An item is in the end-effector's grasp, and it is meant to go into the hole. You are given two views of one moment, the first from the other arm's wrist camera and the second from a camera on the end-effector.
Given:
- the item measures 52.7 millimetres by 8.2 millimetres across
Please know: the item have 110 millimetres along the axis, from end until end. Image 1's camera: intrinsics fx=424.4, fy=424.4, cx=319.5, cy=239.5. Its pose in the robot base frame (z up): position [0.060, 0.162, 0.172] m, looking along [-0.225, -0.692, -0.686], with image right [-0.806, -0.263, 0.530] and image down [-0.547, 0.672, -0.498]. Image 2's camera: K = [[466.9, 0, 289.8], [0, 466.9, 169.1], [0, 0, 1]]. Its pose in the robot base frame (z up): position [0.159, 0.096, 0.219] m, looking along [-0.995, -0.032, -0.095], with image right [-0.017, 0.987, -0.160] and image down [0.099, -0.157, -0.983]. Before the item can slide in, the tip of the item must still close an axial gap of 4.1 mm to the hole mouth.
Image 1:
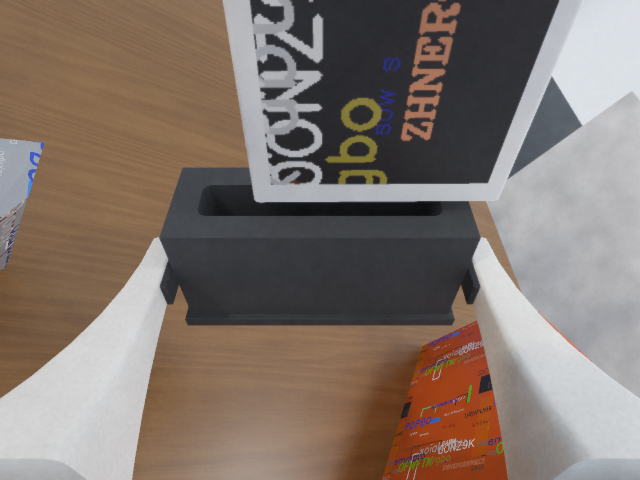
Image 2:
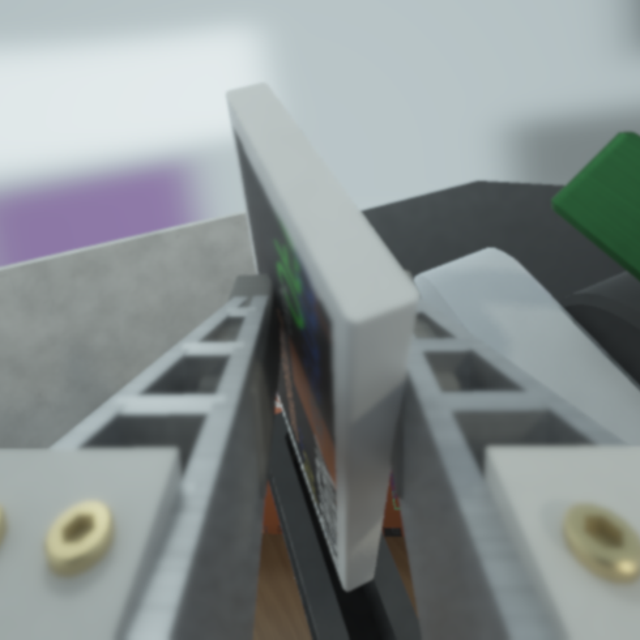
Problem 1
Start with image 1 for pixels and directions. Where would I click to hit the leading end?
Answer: [375, 189]

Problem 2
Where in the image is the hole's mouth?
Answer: [319, 199]

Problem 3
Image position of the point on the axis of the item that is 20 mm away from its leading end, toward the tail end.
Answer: [385, 108]

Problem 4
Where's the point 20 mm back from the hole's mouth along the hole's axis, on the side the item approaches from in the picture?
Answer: [319, 124]

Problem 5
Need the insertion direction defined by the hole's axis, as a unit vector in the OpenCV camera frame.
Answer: [0.00, 0.66, 0.75]

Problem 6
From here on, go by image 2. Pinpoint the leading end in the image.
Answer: [318, 471]

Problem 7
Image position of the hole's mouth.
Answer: [333, 526]

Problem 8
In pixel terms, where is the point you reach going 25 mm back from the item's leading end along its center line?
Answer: [315, 432]

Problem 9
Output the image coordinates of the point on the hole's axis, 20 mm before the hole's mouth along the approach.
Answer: [332, 499]

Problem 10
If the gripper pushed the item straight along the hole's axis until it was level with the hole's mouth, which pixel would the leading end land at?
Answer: [319, 477]

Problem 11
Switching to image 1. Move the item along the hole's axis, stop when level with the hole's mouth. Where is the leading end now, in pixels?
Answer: [373, 202]

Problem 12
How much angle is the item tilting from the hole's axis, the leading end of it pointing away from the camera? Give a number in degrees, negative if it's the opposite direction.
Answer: 0

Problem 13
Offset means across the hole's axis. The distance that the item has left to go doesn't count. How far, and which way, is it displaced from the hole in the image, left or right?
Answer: 12.2 mm right

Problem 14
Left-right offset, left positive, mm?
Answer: -12.2 mm

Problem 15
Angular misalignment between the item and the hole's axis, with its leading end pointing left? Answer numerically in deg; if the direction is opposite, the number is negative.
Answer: 0

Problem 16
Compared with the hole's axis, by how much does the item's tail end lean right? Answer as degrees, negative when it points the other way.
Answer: 0

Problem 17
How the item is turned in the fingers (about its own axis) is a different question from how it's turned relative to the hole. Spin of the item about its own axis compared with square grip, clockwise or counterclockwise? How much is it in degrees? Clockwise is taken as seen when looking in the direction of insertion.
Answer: Counterclockwise, 21°
